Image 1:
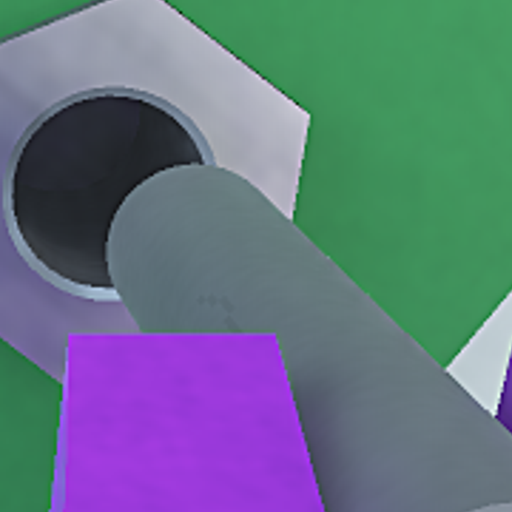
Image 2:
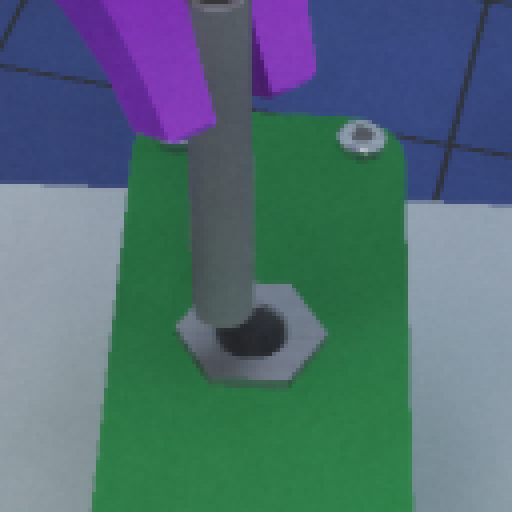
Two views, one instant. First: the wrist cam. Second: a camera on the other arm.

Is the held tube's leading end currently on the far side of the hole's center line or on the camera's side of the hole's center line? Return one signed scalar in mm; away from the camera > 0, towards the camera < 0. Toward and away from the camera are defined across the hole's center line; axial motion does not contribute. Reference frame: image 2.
-0.5
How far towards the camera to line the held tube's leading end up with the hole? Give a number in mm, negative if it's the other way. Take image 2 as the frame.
-0.5
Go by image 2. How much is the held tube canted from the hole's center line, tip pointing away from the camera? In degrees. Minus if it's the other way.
0
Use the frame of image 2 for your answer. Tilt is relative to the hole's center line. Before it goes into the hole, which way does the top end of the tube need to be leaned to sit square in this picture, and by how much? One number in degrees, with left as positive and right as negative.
-2°
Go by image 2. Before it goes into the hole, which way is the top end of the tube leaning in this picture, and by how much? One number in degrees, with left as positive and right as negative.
2°
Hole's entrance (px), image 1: (111, 194)
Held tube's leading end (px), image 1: (193, 250)
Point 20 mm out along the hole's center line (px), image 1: (172, 292)
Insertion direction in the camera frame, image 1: [0.03, -0.18, 0.98]
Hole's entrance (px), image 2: (251, 329)
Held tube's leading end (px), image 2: (223, 306)
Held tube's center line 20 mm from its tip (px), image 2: (220, 178)
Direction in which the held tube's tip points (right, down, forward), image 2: [0.05, 0.74, 0.68]
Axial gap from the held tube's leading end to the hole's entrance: 4.3 mm
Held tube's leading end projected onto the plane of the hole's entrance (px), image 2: (223, 331)
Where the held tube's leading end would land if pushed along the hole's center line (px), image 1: (179, 230)
